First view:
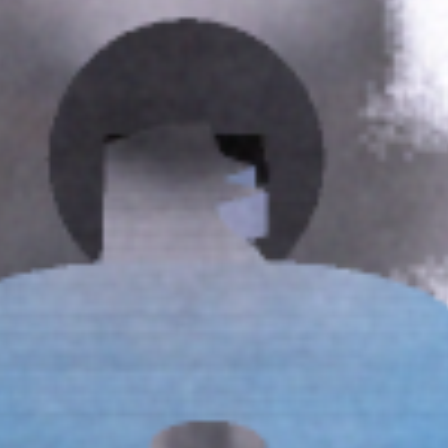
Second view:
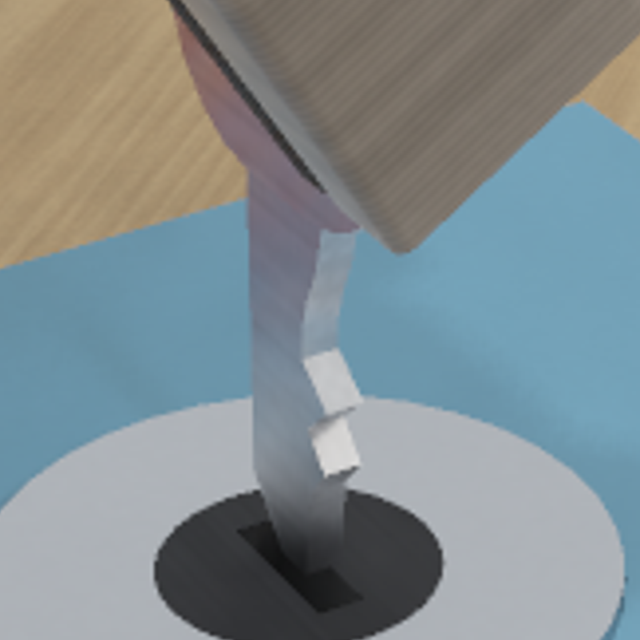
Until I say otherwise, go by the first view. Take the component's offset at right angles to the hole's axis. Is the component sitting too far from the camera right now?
No
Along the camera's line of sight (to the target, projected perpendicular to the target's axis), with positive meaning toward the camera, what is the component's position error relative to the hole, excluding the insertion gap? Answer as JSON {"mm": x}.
{"mm": 0.8}
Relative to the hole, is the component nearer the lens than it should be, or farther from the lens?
Nearer
